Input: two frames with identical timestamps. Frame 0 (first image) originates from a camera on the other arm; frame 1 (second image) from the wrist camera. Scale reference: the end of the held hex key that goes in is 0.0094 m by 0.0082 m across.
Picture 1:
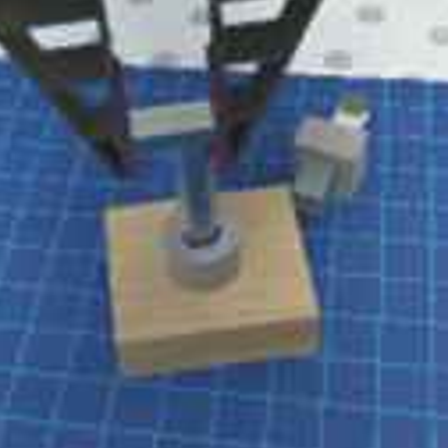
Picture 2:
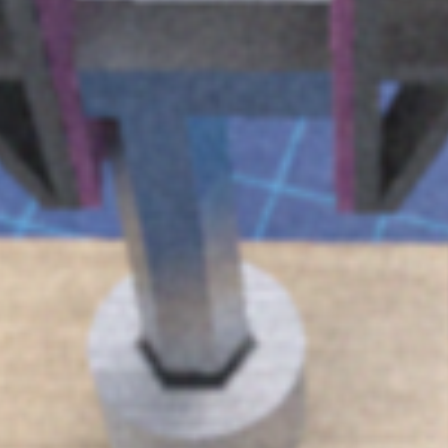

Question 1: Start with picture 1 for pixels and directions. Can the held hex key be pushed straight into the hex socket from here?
Yes. It's lined up and straight, so push it straight in.
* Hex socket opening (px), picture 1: (200, 231)
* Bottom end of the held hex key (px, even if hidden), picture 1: (200, 227)
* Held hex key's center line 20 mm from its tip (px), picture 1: (194, 173)
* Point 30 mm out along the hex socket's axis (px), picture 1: (192, 147)
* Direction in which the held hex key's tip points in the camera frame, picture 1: [0.09, 0.68, 0.73]
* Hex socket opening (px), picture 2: (196, 343)
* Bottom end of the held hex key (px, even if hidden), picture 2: (196, 334)
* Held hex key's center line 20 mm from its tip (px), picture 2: (174, 192)
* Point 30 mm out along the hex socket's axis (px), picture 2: (162, 119)
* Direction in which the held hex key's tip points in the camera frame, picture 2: [0.00, 0.40, 0.92]
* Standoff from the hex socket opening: 1.4 mm
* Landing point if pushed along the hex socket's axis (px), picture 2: (197, 343)
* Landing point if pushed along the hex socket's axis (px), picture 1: (200, 231)
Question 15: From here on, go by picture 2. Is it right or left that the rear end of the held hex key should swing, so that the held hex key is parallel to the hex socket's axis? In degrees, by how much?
0°
